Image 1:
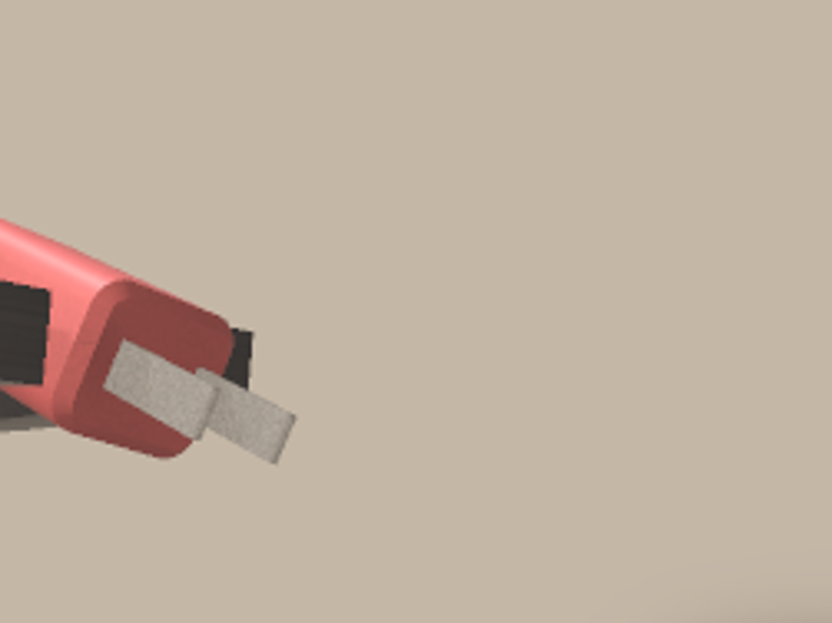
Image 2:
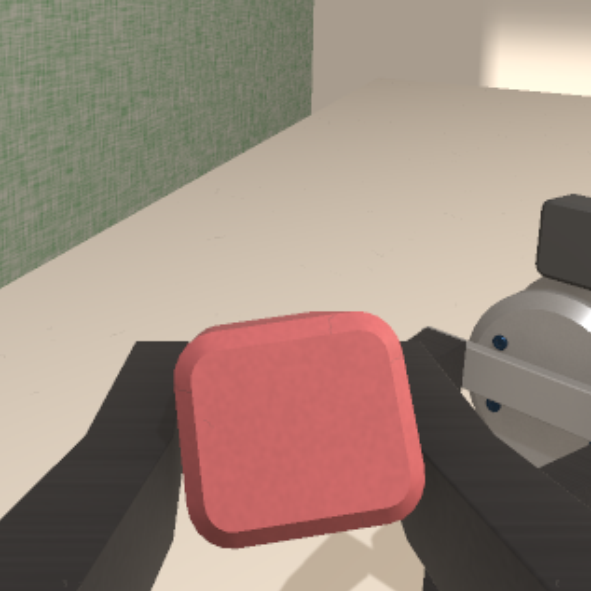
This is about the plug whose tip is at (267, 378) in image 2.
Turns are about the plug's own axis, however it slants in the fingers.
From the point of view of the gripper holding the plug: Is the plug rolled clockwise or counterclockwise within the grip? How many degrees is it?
Counterclockwise, 8 degrees

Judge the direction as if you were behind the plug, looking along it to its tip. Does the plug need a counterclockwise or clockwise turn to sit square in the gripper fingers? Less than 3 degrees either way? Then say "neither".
Clockwise

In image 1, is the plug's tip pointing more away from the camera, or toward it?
Toward
